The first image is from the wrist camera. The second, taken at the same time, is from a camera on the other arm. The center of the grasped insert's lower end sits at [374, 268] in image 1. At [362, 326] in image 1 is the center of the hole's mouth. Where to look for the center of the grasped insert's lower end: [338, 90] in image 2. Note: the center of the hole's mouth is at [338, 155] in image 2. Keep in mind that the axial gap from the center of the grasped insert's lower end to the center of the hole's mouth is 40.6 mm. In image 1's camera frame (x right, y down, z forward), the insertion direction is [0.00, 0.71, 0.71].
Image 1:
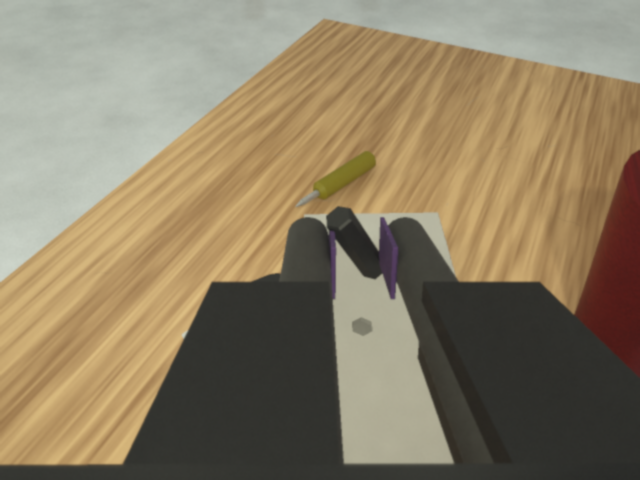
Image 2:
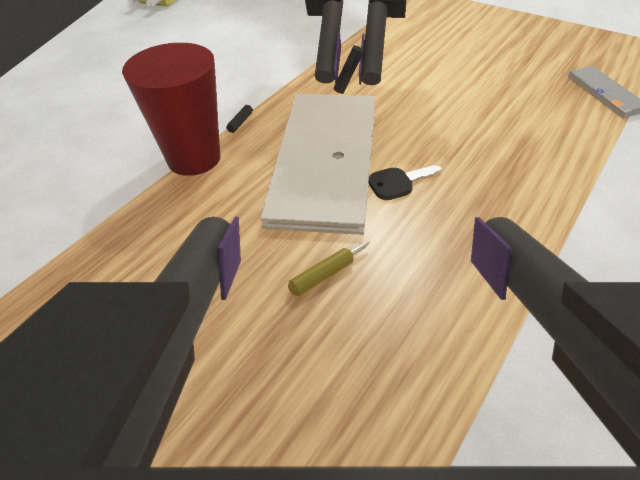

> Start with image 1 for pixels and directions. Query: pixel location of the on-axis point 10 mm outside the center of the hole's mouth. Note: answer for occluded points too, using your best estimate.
[364, 309]

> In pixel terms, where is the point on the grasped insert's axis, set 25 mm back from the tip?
[341, 222]

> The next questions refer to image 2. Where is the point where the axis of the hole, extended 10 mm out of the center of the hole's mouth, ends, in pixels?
[338, 142]

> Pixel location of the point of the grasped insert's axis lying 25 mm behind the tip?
[356, 52]

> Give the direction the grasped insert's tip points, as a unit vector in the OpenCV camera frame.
[-0.40, 0.70, 0.59]

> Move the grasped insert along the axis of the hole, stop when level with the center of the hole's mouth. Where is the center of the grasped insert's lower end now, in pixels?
[339, 146]

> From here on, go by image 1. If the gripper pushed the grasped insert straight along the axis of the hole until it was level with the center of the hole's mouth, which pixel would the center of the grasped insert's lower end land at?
[365, 347]

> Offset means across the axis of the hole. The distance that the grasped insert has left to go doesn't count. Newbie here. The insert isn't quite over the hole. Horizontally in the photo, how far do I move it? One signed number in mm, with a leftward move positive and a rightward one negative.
+2 mm

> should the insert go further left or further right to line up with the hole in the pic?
further left

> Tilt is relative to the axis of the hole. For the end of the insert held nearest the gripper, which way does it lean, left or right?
left

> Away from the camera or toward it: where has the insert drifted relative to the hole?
Toward it

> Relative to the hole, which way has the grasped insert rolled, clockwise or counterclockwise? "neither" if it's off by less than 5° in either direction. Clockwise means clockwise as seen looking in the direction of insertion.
neither

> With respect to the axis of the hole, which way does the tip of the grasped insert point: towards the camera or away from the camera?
away

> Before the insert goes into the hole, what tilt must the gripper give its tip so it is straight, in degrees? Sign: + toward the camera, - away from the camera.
+15°

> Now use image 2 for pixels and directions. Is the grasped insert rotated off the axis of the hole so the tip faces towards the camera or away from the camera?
towards

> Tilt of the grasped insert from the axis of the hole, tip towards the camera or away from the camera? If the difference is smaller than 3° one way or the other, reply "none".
towards

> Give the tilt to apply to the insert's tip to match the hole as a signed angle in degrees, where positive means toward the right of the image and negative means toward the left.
+26°

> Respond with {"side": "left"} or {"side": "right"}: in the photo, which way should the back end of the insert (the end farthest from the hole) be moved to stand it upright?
{"side": "left"}

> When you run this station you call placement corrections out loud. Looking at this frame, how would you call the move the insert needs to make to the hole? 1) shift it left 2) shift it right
1

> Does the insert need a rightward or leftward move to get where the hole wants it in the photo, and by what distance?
Leftward, 1 mm
